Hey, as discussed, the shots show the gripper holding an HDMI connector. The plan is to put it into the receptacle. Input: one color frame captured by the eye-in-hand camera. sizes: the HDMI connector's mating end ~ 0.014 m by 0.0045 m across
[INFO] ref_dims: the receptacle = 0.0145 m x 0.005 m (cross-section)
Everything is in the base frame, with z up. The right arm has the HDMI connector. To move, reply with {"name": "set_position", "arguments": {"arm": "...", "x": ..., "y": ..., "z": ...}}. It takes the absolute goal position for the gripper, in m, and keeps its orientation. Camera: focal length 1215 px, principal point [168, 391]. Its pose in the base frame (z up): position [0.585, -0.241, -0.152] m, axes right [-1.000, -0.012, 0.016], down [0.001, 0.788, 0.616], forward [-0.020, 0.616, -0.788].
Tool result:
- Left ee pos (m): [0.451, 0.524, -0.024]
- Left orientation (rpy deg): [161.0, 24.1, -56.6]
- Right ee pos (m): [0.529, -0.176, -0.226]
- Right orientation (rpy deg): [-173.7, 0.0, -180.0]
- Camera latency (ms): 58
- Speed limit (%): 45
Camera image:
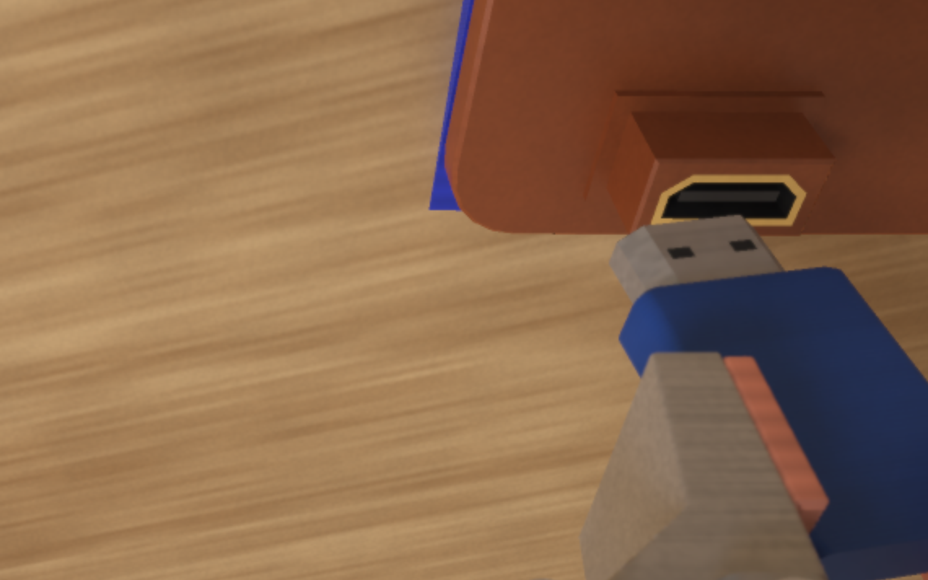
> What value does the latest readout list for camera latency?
58 ms
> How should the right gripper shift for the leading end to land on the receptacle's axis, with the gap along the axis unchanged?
{"name": "set_position", "arguments": {"arm": "right", "x": 0.515, "y": -0.167, "z": -0.227}}
